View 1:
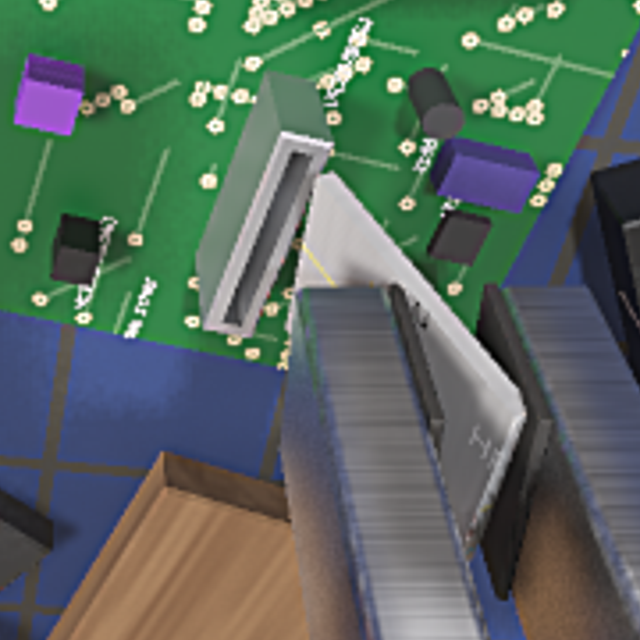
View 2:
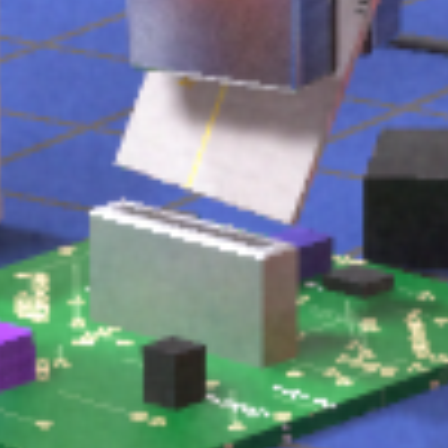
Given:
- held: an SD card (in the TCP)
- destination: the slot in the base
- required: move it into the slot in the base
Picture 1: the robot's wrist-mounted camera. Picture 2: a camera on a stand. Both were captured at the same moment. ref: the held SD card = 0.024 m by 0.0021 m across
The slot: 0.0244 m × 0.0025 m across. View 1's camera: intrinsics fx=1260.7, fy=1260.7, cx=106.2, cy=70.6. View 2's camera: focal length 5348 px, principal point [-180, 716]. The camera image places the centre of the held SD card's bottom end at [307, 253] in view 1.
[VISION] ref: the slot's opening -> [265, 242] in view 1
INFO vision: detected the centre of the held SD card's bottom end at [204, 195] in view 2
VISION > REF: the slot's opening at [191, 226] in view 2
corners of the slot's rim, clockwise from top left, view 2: [109, 208], [123, 204], [275, 244], [261, 248]
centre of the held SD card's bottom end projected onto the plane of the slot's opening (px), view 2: [204, 216]
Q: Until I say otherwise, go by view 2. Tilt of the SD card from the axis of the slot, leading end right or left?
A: left
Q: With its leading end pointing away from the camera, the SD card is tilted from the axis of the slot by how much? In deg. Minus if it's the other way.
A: -18
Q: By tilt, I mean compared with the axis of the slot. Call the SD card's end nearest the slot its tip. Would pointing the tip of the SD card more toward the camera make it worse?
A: Yes
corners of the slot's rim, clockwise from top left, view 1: [291, 150], [313, 155], [242, 327], [221, 322]
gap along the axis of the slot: 2.5 mm
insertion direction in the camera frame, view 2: [0.03, 0.93, 0.38]
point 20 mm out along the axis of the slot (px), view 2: [190, 60]
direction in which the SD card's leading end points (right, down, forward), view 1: [-0.42, -0.59, 0.69]
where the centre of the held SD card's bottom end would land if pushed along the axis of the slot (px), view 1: [304, 238]
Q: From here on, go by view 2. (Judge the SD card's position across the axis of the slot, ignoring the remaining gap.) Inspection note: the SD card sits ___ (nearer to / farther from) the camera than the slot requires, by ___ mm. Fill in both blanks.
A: Farther from, 3.9 mm
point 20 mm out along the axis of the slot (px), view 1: [289, 368]
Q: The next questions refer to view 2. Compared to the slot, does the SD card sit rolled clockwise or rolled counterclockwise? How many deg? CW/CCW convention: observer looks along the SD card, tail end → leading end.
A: 15 degrees counterclockwise
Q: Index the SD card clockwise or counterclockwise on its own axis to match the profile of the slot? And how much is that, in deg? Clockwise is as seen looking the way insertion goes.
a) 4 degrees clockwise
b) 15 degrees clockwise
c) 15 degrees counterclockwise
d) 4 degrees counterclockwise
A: b
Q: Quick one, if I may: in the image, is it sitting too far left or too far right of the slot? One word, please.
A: right
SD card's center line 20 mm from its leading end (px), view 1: [415, 393]
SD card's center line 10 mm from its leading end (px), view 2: [233, 115]
